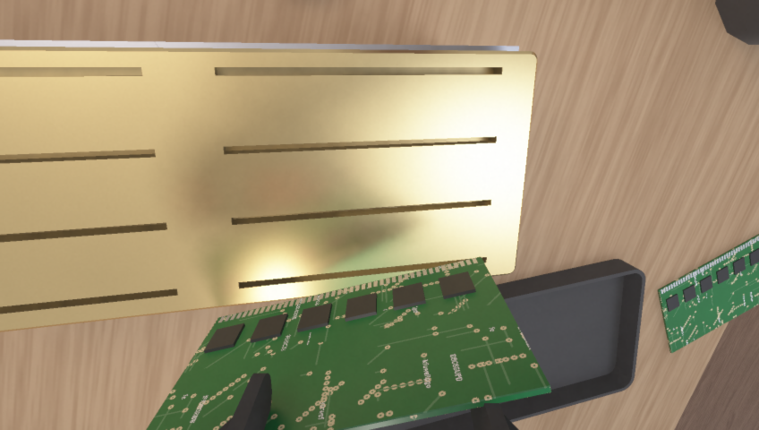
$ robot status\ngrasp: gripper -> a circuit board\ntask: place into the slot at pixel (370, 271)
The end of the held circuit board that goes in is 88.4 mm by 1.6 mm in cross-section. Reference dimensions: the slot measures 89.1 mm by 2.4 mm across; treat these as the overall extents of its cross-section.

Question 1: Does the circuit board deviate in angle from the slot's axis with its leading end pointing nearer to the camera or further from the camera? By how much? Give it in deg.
Further, 5 deg
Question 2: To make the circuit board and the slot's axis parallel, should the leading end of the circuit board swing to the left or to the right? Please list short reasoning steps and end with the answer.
Leading end at (347, 289)
50 mm back along its center line: (331, 398)
If it were straight, that would be at (384, 394)
The difference has a component of 50.6 px to the left
At about 4.63 px/mm, that's 50.6 / 4.63 = 10.9 mm
Its back end leans asin(10.9 / 50) = 13° that way, so its leading end points to the right
Final answer: Left
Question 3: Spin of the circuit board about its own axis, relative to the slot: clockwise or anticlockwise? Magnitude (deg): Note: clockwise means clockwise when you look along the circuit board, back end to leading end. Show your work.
Across its leading end, its midline runs from (225, 317) to (474, 259)
Matched to the slot, that would run from (217, 289) to (476, 289)
So it's rolled about 14° anticlockwise
Final answer: Anticlockwise, 14 deg
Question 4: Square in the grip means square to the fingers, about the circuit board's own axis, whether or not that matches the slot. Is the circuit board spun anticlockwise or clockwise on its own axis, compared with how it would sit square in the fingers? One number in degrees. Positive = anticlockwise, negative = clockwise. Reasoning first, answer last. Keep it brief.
Across its leading end, its midline runs from (225, 317) to (474, 259)
Square in the fingers, that would run from (217, 289) to (476, 289)
So it's rolled about 14° anticlockwise
Final answer: 14
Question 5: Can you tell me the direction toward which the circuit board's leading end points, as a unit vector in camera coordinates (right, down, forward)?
[0.00, -0.32, 0.95]
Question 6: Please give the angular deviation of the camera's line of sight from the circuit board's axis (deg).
28 deg
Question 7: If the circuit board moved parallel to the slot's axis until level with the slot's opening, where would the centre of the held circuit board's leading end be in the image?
(341, 275)
